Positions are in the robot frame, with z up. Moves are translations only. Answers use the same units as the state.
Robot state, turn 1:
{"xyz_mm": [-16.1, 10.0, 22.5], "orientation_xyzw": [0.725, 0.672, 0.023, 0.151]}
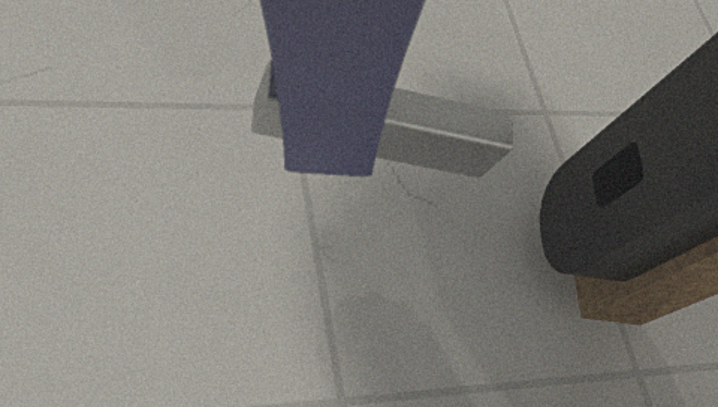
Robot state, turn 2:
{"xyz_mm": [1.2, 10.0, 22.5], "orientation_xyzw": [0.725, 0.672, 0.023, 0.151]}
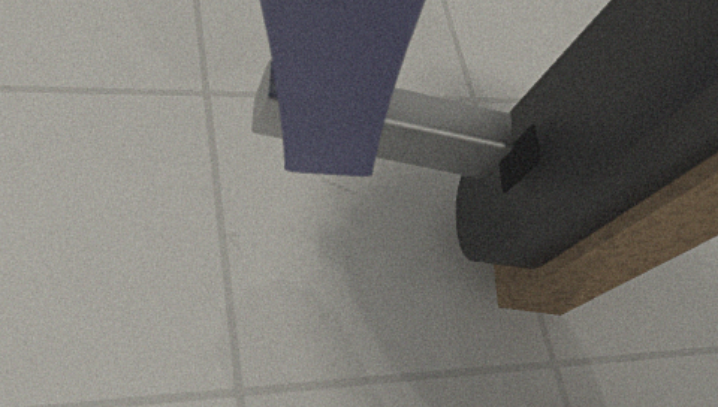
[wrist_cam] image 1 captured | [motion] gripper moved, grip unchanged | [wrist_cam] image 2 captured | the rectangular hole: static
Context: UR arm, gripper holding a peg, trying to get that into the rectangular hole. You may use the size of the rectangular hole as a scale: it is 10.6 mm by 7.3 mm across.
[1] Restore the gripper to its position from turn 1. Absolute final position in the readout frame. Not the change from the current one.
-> [-16.1, 10.0, 22.5]
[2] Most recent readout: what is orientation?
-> [0.725, 0.672, 0.023, 0.151]
